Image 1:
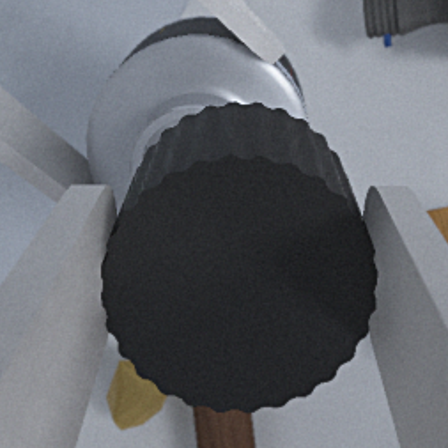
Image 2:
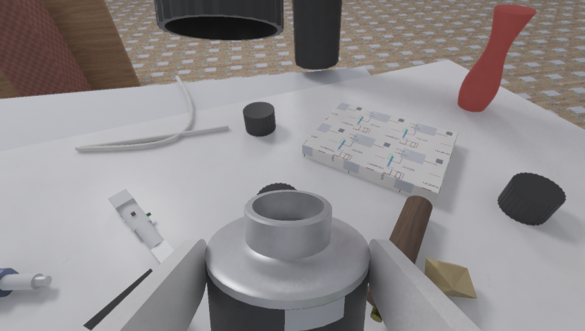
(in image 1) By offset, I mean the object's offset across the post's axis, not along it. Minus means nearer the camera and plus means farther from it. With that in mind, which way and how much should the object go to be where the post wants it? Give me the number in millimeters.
+17.3 mm
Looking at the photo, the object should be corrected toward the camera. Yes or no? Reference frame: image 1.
No
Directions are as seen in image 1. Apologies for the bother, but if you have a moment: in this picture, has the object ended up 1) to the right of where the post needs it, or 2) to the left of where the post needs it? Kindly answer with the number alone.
1
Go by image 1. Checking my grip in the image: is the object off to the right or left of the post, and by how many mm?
Right, 10.9 mm
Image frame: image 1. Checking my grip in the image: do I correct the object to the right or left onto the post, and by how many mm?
Left, 10.9 mm
